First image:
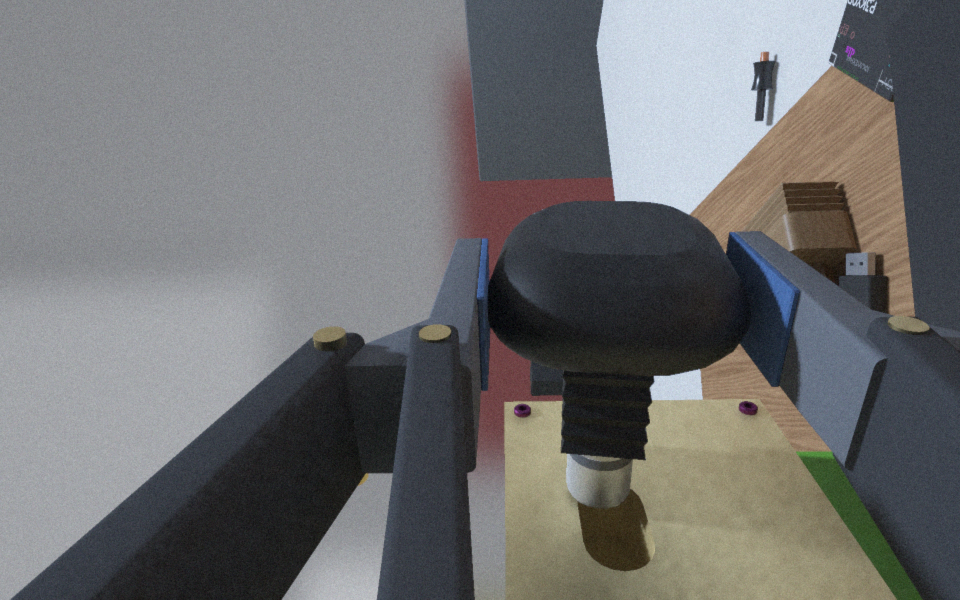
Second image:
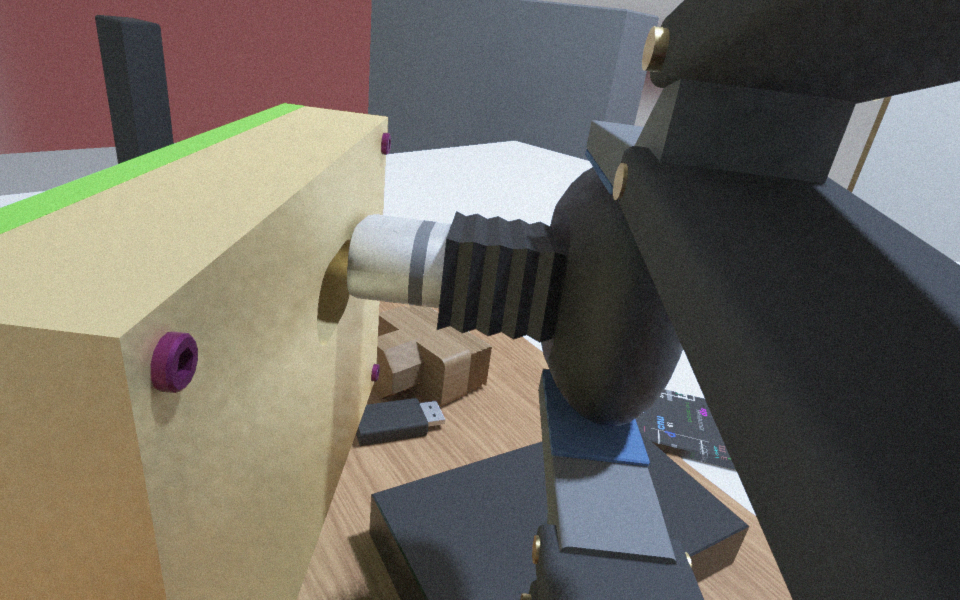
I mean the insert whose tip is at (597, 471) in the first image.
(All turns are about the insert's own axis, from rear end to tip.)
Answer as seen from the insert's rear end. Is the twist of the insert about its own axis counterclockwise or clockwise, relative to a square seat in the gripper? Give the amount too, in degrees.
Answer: 8 degrees clockwise
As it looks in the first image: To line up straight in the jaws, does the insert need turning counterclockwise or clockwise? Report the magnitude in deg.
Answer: 8 degrees counterclockwise
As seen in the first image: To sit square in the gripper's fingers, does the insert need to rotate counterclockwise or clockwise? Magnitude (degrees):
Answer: 8 degrees counterclockwise
